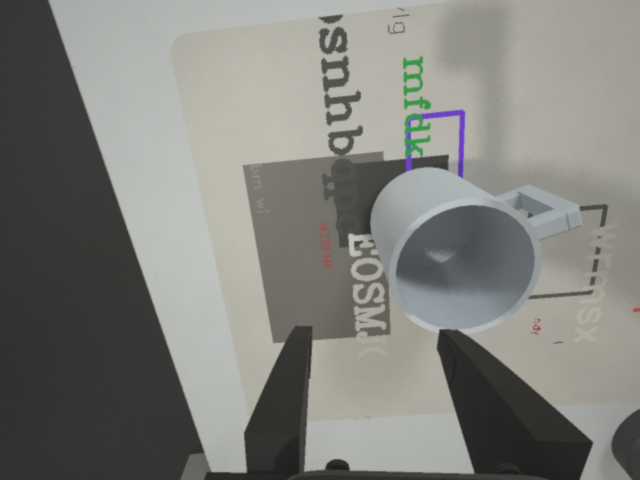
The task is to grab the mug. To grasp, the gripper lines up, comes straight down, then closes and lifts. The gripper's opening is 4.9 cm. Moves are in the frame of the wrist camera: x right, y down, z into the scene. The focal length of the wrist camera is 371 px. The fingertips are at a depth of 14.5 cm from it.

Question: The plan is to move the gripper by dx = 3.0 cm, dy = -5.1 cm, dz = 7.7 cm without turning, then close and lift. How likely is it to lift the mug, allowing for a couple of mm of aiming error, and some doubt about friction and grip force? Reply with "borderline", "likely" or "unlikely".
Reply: likely
